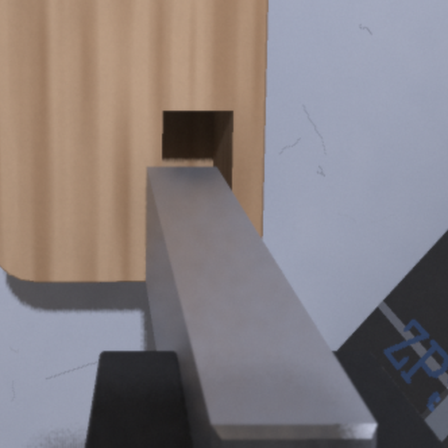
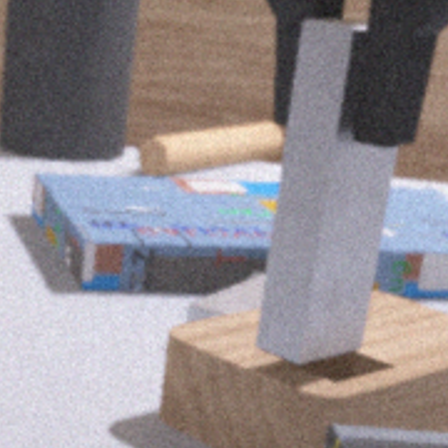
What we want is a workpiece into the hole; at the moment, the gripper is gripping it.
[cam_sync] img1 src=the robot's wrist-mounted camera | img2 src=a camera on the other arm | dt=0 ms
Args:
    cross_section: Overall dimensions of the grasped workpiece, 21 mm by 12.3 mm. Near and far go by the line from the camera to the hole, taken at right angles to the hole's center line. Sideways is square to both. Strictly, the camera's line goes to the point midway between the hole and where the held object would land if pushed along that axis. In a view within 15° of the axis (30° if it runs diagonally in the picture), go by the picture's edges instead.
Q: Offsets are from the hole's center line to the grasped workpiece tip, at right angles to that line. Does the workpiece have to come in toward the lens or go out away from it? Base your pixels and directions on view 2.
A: out

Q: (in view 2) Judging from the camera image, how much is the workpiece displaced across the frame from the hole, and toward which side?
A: 7.9 mm toward the left

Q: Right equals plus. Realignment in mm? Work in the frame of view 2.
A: 7.9 mm

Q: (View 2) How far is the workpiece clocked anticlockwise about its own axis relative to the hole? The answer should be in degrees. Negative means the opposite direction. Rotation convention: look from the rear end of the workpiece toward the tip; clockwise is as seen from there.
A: 0
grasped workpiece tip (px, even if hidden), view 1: (180, 223)
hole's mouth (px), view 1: (197, 168)
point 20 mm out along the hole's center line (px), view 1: (216, 206)
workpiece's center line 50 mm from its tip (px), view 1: (239, 402)
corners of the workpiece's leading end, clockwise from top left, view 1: (150, 169), (212, 169), (210, 276), (149, 276)
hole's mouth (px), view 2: (343, 365)
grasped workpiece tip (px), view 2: (308, 350)
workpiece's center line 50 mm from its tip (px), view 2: (346, 118)
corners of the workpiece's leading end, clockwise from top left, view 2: (259, 349), (317, 335), (356, 350), (298, 365)
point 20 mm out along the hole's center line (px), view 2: (358, 278)
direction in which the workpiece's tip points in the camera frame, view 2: [-0.07, 0.93, 0.37]
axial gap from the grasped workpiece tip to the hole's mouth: 4.0 mm
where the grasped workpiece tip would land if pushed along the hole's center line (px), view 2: (305, 367)
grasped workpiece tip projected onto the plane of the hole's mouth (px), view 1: (177, 215)
